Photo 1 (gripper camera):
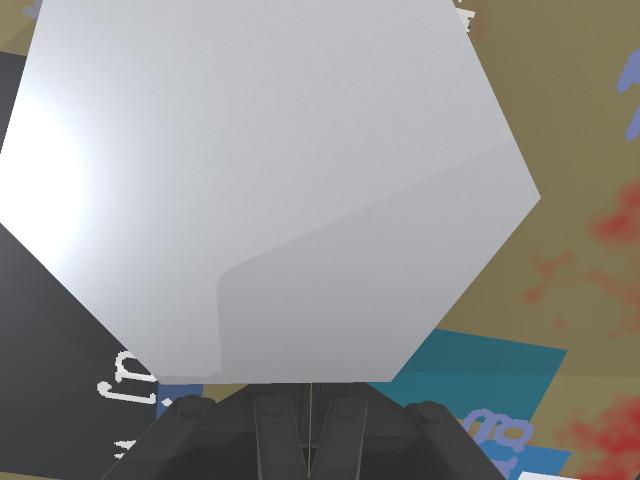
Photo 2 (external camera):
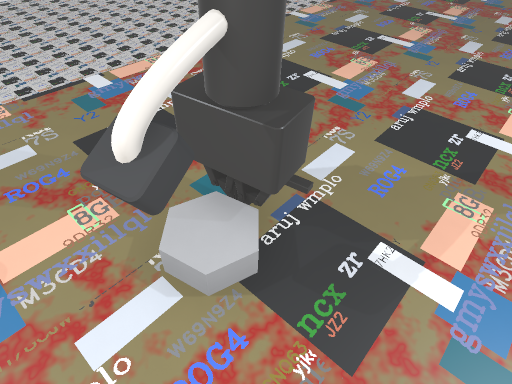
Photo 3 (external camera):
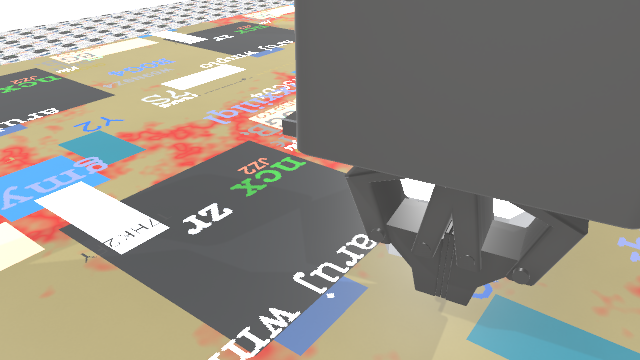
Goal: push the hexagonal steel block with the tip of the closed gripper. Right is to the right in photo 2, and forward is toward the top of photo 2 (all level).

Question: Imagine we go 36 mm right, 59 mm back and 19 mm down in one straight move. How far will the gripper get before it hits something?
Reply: About 9 mm
